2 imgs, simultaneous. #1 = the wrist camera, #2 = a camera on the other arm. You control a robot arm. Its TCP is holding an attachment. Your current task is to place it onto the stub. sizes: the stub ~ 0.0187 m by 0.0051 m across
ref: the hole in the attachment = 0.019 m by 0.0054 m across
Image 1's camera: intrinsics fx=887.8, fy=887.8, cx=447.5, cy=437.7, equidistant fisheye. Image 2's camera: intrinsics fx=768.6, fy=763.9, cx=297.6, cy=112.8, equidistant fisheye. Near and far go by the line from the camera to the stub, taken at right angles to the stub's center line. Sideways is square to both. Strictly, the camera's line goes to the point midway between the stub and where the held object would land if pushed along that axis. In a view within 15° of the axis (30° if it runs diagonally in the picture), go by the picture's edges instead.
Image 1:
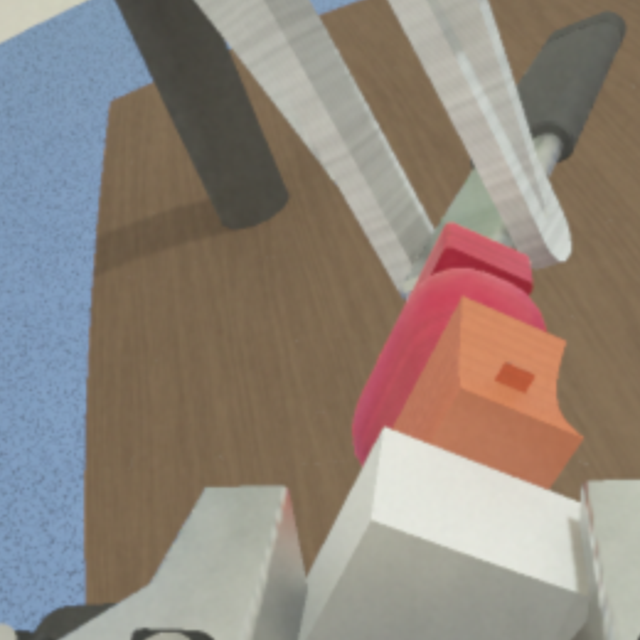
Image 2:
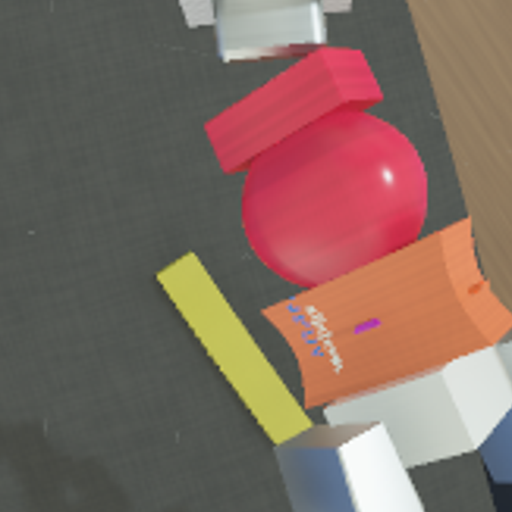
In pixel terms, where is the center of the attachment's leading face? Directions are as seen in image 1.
(450, 313)

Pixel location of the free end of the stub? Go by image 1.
(447, 286)

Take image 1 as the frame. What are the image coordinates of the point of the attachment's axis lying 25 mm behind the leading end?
(446, 404)

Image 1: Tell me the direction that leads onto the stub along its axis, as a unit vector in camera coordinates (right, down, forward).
[0.29, -0.67, 0.68]

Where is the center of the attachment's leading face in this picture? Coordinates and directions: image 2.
(280, 87)

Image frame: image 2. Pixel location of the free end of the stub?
(273, 57)

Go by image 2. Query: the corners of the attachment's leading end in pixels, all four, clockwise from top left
(201, 125), (320, 46), (362, 48), (248, 120)

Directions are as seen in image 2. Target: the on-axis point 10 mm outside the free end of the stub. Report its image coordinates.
(278, 115)

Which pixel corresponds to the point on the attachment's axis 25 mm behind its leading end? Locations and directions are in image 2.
(342, 222)

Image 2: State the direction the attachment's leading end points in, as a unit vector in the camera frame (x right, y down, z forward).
[-0.41, -0.89, 0.21]

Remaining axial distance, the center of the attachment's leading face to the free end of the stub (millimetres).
4.7 mm

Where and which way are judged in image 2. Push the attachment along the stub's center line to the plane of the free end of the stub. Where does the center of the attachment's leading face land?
(278, 61)

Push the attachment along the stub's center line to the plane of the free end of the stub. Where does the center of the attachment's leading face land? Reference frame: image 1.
(459, 296)

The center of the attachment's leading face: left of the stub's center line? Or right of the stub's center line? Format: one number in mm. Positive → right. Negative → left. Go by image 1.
2.2

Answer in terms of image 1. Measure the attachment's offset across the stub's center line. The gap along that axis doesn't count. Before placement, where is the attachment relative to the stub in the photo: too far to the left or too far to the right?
It's too far to the right.

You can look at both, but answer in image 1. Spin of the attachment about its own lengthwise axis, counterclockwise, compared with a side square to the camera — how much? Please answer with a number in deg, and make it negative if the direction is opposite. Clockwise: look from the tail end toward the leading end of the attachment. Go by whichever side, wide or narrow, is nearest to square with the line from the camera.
-23

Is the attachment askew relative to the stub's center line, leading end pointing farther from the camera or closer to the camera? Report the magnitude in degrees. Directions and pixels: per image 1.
15° farther

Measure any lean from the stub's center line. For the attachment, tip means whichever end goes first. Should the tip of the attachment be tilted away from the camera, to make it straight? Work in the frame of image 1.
No

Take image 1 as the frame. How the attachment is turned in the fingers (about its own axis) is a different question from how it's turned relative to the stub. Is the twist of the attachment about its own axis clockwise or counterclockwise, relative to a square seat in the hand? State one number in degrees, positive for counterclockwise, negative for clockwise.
-27

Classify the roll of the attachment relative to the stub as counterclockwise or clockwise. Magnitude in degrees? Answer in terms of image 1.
37° counterclockwise

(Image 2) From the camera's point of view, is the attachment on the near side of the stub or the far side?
The far side.
